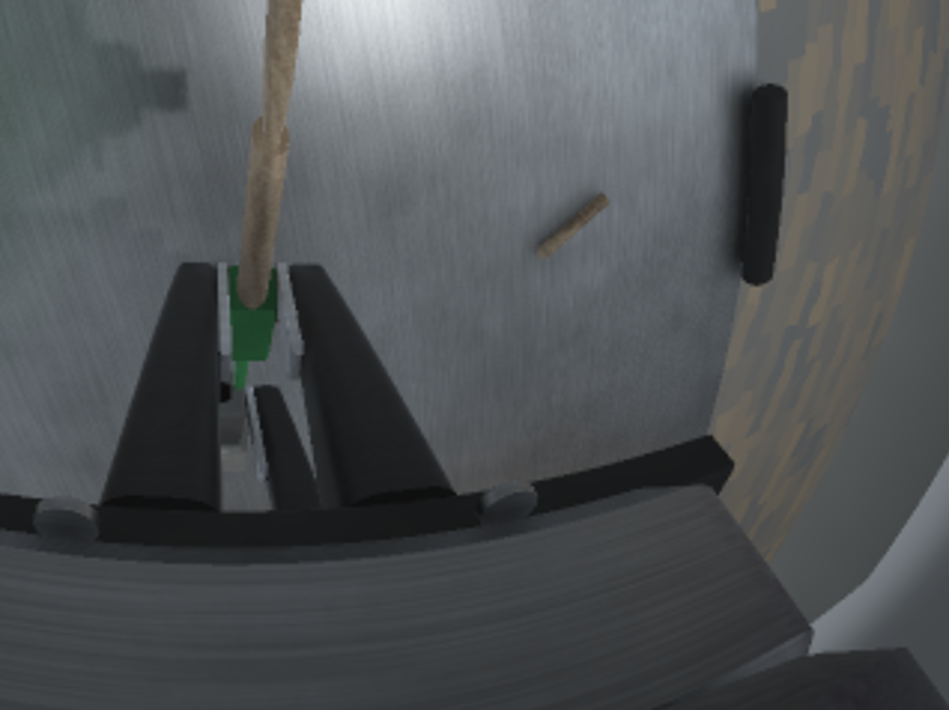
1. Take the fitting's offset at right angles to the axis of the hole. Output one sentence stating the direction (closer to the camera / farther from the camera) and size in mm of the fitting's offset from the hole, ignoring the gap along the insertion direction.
The fitting is 4.1 mm closer to the camera.
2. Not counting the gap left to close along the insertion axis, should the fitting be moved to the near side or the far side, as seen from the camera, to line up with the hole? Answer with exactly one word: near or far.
far
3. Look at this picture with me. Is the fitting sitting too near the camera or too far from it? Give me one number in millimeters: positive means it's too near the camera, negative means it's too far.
+4.1 mm
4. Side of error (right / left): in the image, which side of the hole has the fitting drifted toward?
Right
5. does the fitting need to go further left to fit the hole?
yes
